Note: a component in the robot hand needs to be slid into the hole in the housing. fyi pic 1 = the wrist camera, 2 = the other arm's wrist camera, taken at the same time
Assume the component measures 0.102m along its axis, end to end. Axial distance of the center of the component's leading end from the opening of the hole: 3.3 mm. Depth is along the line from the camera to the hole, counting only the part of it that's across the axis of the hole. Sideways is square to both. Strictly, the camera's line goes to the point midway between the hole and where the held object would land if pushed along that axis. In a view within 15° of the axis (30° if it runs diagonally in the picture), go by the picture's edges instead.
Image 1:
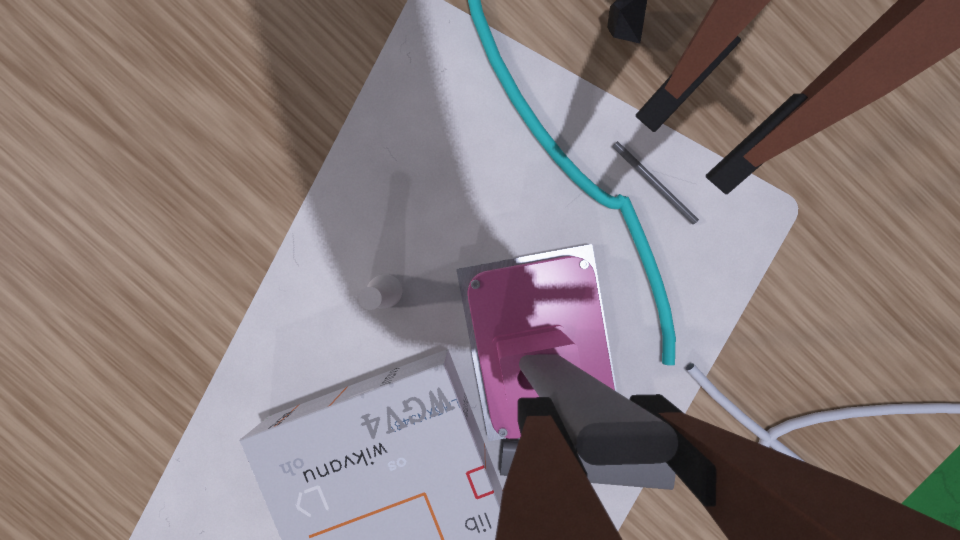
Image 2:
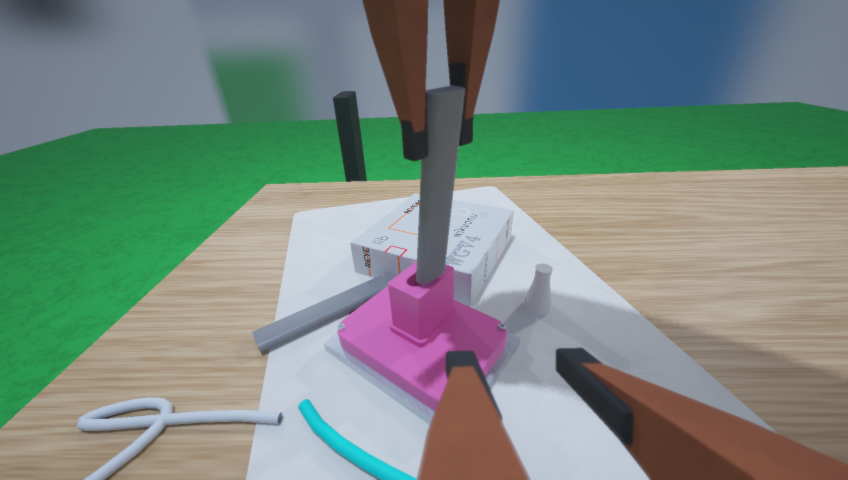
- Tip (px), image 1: [541, 363]
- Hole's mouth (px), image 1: [542, 376]
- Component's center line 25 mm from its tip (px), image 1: [552, 373]
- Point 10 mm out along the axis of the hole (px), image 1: [546, 383]
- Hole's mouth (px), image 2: [421, 275]
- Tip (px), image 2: [430, 275]
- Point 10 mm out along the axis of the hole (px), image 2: [421, 261]
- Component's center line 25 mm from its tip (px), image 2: [433, 240]
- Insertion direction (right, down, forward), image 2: [0.04, 0.86, 0.51]
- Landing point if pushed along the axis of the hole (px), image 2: [430, 279]
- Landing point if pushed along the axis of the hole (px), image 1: [540, 361]
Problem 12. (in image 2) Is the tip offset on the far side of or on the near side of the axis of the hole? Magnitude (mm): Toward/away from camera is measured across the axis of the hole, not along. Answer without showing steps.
4.3 mm to the near side
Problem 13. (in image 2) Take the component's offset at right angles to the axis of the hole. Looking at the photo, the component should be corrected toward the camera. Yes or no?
No
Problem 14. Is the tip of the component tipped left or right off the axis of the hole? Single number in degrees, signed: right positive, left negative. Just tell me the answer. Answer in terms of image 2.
-5
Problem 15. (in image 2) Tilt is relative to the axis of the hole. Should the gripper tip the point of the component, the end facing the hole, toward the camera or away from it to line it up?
Toward the camera
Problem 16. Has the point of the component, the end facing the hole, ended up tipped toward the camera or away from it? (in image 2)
Away from it
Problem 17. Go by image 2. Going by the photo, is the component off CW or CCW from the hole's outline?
It's off 9° CW.
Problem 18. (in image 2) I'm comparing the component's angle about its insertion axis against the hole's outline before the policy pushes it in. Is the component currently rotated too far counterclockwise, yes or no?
No.
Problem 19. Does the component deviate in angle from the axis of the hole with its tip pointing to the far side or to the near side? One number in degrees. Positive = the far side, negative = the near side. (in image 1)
7
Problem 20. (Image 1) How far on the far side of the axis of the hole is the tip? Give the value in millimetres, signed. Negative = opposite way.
-6.3
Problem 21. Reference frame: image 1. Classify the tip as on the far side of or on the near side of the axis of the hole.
Near side
